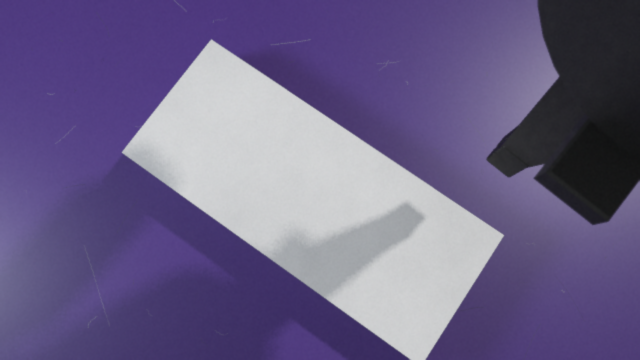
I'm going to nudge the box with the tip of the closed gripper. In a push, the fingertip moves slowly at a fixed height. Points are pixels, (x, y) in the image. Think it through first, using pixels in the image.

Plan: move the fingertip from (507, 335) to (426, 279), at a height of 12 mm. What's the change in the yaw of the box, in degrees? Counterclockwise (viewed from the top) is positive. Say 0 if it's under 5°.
Center of mass: (310, 197)
Looking along the push, its line passes 1 mm left of the center of mass.
That leaves almost no lever to turn it.
Answer: 0
